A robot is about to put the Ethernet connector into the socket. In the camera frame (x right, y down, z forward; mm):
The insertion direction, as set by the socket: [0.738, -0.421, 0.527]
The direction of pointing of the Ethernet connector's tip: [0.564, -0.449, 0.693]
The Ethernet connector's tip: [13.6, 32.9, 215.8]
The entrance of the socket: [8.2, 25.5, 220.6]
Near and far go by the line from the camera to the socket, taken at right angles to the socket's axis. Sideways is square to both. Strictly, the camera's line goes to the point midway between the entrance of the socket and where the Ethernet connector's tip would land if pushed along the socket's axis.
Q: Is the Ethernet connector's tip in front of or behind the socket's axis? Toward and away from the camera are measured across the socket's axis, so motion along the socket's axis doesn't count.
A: In front

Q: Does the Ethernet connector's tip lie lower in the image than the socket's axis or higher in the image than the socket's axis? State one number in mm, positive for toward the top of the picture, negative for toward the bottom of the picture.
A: -9.6

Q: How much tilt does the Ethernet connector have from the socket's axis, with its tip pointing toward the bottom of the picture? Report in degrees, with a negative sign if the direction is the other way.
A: -8

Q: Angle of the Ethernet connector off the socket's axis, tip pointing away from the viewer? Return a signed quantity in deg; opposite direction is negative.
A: 11
